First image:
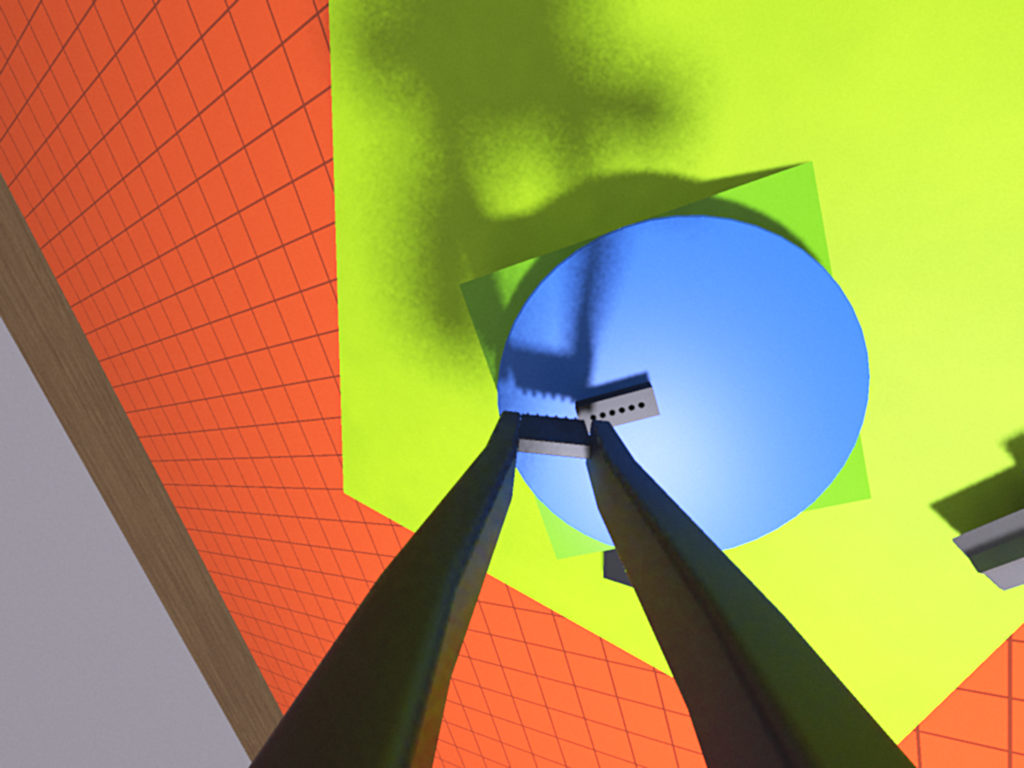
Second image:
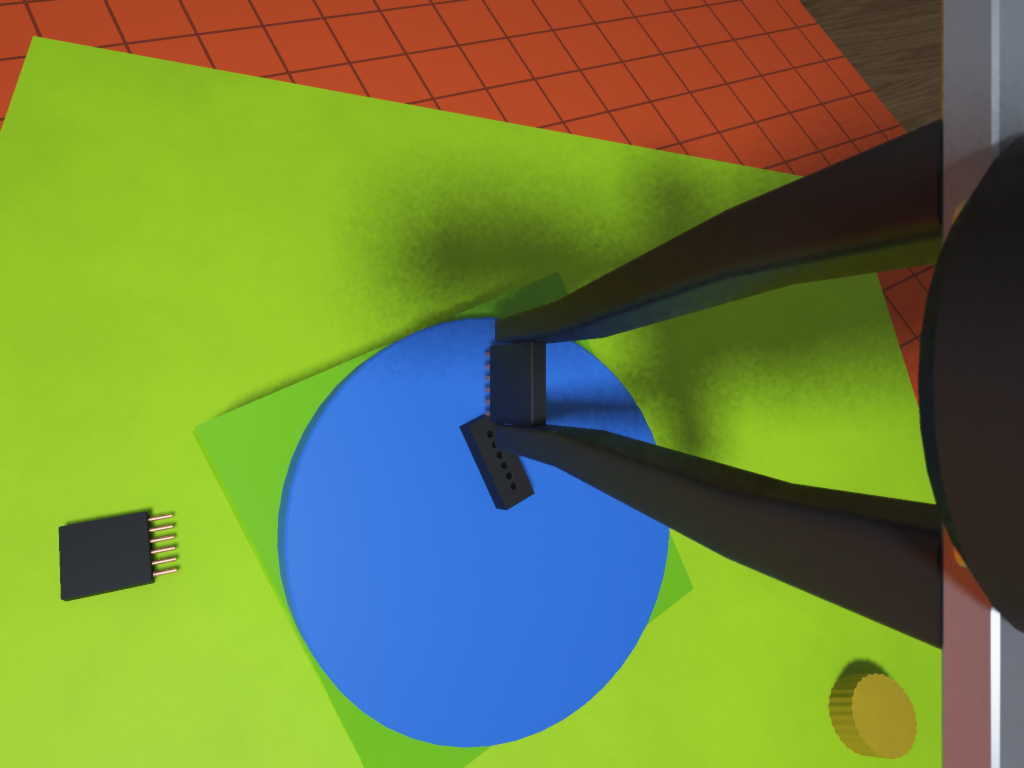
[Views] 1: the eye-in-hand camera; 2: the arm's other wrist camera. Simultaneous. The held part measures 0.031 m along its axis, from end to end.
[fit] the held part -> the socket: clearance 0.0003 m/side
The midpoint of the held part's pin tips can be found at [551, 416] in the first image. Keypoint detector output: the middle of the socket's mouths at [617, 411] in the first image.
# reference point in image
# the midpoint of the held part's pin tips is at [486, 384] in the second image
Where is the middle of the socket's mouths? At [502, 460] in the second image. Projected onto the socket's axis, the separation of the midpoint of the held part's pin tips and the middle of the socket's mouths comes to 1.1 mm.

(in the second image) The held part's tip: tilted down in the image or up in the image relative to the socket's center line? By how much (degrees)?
5.8° up
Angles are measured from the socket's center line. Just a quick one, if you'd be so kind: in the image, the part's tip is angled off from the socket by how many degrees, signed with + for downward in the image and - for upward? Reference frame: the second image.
-5.8°
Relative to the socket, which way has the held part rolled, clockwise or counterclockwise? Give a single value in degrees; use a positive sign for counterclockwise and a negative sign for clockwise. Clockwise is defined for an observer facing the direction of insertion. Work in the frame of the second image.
-23.7
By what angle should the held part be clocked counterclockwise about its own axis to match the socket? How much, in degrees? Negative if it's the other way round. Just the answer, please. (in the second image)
23.7
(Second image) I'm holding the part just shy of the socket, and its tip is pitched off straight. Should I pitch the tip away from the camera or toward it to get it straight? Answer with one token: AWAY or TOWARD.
AWAY
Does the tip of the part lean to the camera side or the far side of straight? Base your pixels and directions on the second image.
It leans to the camera side, by 2.3°.
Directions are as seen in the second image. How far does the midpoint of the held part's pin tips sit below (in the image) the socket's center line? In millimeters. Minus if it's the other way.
-23
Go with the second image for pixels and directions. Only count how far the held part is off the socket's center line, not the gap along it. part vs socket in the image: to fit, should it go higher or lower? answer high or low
low
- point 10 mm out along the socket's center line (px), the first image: [619, 421]
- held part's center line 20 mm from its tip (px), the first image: [553, 435]
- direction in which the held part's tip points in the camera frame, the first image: [0.04, -0.23, 0.97]
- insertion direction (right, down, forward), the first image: [0.14, -0.26, 0.95]
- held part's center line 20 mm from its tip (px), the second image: [518, 384]
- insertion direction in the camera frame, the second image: [-0.44, 0.10, 0.89]
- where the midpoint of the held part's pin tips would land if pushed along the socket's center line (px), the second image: [484, 384]
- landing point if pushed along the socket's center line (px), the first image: [551, 415]
